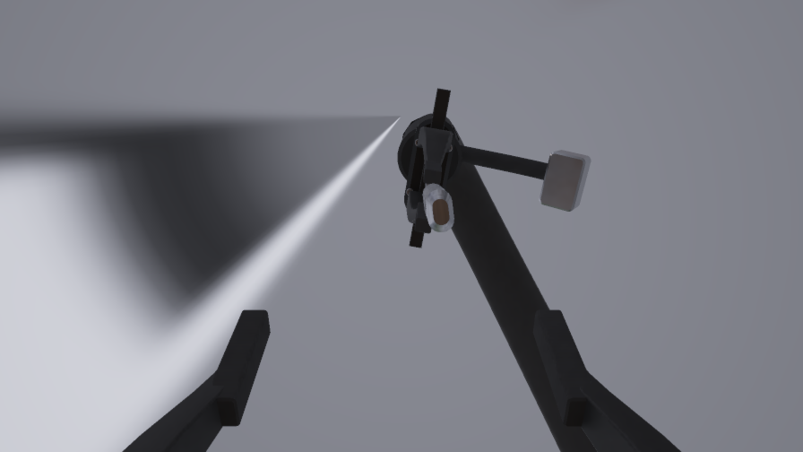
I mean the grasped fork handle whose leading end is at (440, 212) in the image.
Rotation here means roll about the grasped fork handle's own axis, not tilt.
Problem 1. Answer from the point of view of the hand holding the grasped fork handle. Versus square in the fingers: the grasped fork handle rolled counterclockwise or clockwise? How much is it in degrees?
Clockwise, 17°
